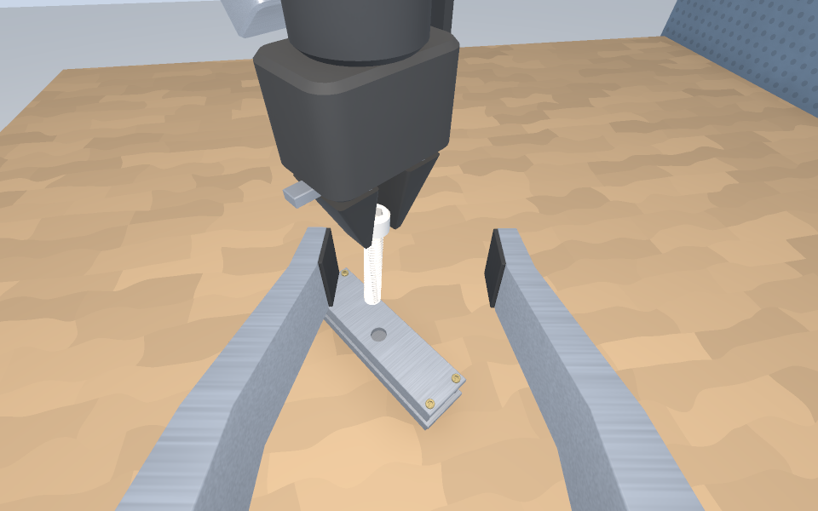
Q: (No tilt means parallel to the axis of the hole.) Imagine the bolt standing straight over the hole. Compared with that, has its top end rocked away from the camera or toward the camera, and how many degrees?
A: Away from the camera, 4 degrees.

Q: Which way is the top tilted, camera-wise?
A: Away from the camera.

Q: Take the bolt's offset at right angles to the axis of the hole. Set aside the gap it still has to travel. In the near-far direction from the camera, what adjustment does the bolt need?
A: Move it nearer the camera.

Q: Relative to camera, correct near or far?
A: Near

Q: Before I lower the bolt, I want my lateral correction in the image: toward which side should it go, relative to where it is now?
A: The right.

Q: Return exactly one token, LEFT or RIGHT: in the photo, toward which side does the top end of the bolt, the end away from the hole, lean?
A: RIGHT

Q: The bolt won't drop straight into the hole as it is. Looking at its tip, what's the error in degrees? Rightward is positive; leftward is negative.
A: -4°
